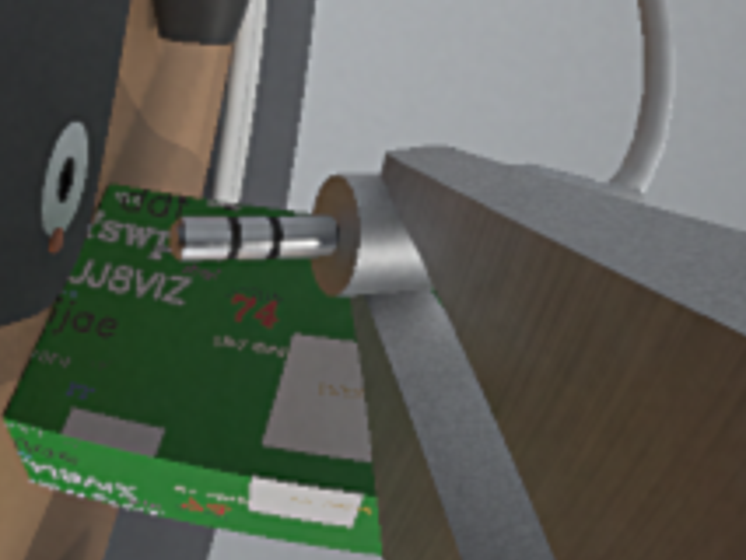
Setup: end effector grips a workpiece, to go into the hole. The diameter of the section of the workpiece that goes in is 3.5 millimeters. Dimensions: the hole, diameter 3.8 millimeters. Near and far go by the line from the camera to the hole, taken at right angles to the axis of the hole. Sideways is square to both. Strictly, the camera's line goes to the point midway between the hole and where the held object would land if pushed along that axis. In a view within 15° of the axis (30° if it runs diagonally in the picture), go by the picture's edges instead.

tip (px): (173, 238)
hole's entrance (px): (65, 179)
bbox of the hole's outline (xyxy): [56, 155, 74, 203]
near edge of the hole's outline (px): (57, 177)
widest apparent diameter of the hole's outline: 49 px
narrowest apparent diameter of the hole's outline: 16 px
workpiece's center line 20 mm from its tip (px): (396, 231)
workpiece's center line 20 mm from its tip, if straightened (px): (422, 272)
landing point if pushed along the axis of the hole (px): (87, 222)
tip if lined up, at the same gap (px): (160, 196)
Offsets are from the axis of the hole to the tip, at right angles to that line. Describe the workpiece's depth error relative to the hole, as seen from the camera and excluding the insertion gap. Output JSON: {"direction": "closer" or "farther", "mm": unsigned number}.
{"direction": "farther", "mm": 7.9}
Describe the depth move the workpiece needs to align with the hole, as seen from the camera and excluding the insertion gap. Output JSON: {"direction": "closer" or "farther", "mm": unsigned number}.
{"direction": "closer", "mm": 7.9}
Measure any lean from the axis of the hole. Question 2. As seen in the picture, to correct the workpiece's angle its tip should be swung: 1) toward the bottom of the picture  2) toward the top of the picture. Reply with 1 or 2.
2
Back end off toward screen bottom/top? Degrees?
Toward screen top, 9°
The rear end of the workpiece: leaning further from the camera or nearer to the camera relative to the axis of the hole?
further
